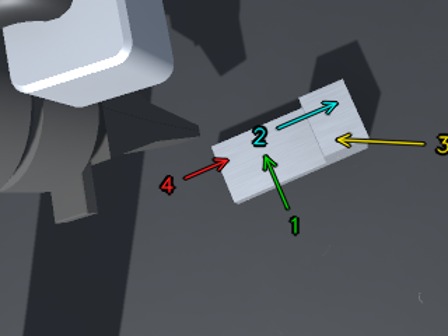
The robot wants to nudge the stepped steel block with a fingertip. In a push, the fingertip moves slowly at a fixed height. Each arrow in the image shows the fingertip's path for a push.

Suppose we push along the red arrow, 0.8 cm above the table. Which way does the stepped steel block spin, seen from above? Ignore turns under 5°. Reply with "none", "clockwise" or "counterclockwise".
none
